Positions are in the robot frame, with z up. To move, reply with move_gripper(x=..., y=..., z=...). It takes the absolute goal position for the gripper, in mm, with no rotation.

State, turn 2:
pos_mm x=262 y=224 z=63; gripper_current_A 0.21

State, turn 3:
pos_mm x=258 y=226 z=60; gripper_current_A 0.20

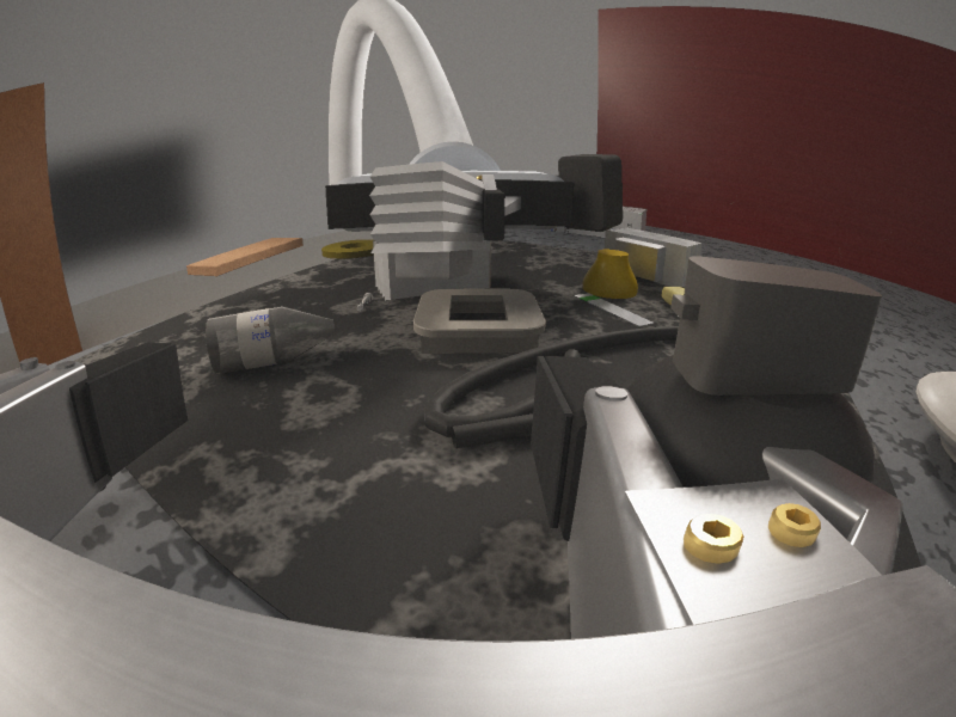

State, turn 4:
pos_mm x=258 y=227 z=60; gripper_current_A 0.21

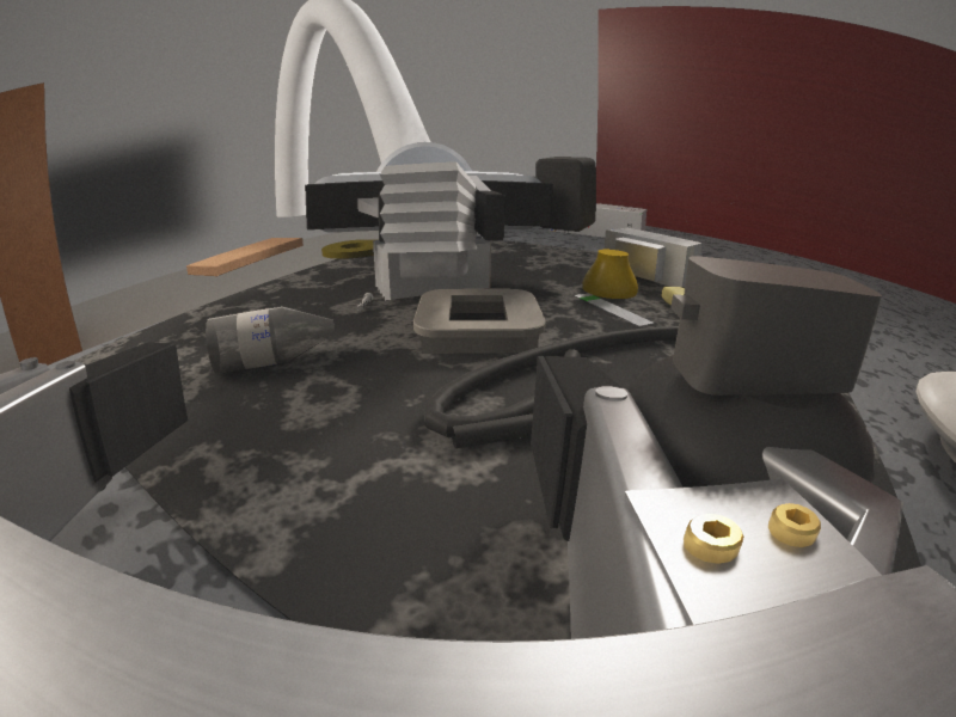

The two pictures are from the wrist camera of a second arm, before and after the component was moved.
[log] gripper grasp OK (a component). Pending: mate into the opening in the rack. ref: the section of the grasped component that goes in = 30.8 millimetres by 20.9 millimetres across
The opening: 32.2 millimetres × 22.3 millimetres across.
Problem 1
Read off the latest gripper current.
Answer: 0.21 A

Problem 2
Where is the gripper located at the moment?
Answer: x=258 y=227 z=60

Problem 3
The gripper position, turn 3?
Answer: x=258 y=226 z=60
